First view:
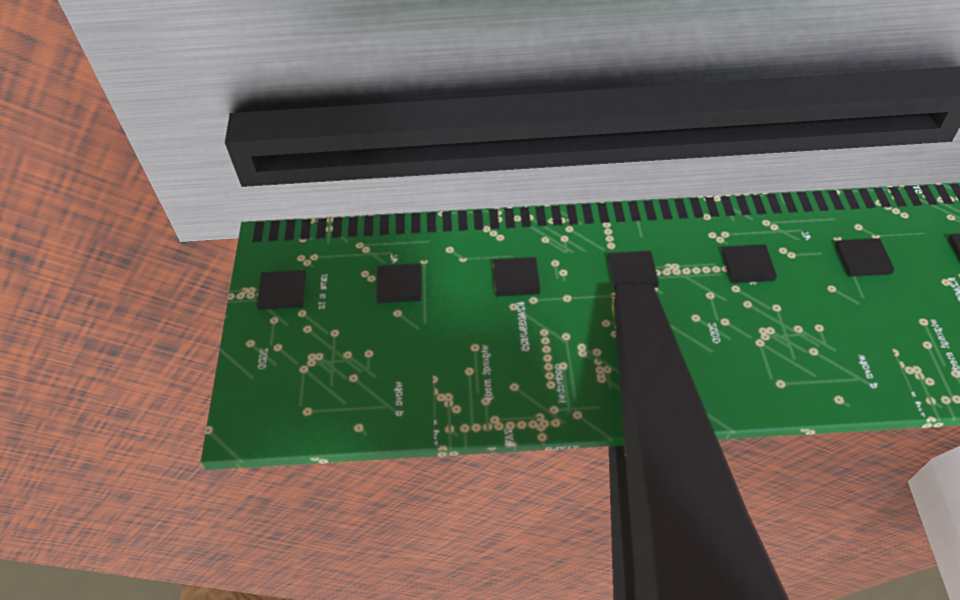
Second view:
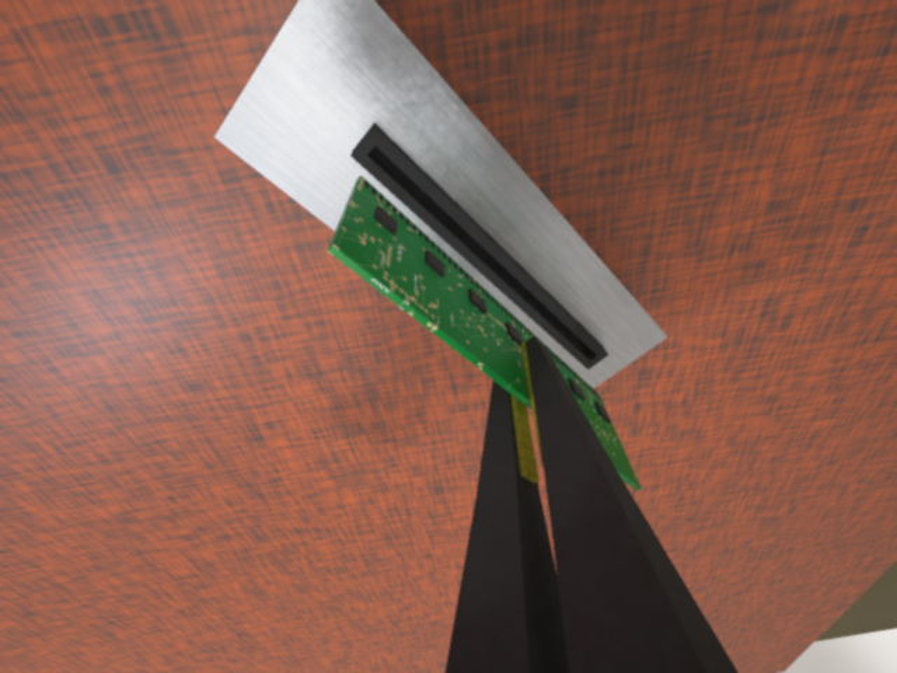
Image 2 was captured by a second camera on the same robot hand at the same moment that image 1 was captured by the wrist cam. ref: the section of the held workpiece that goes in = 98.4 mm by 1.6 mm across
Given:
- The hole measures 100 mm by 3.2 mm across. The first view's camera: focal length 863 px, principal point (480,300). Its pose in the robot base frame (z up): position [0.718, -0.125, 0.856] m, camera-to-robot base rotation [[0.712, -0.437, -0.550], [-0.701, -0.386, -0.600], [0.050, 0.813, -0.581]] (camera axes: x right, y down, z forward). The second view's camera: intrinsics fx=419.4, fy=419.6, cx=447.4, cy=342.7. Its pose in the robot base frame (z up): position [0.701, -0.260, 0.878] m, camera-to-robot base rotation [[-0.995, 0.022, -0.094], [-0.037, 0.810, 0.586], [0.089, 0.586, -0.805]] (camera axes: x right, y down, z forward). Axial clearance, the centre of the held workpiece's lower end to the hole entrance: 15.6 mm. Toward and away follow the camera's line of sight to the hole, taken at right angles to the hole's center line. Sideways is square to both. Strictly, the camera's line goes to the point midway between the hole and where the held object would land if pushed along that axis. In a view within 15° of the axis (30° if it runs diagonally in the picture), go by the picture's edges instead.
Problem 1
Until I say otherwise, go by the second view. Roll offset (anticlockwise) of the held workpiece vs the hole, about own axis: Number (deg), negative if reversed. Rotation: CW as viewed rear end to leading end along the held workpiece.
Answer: -1
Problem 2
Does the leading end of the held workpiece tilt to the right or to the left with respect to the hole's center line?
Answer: Right
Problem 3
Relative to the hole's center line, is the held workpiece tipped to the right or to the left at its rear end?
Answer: Left
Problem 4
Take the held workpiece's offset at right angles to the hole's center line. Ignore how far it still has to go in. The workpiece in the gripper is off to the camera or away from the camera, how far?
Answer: Away from the camera, 1 mm.
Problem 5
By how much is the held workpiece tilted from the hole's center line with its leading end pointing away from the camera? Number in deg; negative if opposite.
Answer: -1
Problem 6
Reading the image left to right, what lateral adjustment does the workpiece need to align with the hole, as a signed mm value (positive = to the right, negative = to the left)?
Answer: +4 mm
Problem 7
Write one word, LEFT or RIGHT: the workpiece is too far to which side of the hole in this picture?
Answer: LEFT
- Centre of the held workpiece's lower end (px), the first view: (621,204)
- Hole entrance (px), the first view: (598,142)
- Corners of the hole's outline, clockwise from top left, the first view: (258,155), (941,112), (932,128), (263,171)
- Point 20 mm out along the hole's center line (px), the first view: (618,250)
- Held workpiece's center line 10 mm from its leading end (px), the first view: (634,261)
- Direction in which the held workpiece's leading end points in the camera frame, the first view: [-0.05, -0.77, 0.63]
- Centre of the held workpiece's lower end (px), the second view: (501,307)
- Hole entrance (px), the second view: (502,273)
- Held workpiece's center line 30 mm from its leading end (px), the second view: (520,383)
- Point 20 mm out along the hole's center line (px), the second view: (517,307)
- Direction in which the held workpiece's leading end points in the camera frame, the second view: [-0.04, -0.62, 0.78]
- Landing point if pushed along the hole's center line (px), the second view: (491,281)
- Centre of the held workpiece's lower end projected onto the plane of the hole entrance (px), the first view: (605,121)
